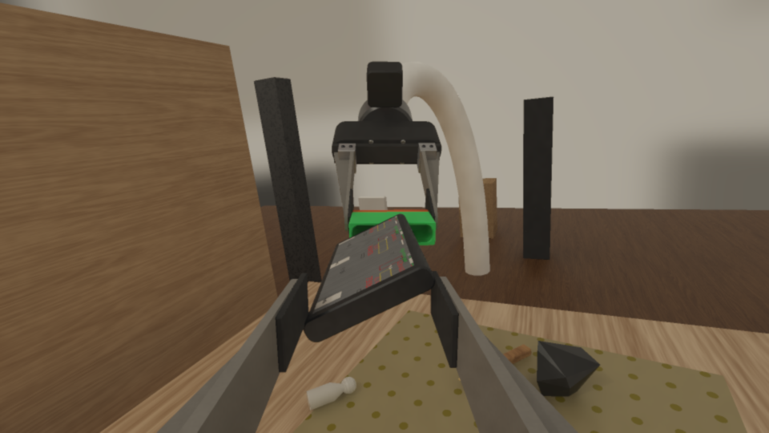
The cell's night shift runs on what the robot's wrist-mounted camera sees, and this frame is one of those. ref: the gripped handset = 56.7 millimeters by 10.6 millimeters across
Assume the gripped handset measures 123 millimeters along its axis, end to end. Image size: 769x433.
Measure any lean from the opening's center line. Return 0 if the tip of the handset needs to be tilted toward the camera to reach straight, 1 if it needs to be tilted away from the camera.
0
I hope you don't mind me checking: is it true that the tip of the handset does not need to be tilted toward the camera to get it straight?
No
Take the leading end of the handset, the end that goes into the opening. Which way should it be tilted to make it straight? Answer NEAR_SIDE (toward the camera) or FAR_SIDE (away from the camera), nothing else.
NEAR_SIDE
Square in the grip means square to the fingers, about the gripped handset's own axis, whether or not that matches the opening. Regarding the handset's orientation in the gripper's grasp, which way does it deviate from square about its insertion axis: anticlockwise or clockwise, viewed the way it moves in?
Anticlockwise
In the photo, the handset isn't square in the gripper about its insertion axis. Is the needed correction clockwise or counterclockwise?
Clockwise
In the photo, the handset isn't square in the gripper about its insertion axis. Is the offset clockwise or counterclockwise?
Counterclockwise
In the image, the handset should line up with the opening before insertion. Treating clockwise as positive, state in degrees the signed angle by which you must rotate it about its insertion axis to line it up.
+26°
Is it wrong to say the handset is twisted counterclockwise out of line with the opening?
No
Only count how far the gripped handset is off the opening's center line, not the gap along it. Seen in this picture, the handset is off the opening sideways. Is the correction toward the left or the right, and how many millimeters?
Toward the right, 16 mm
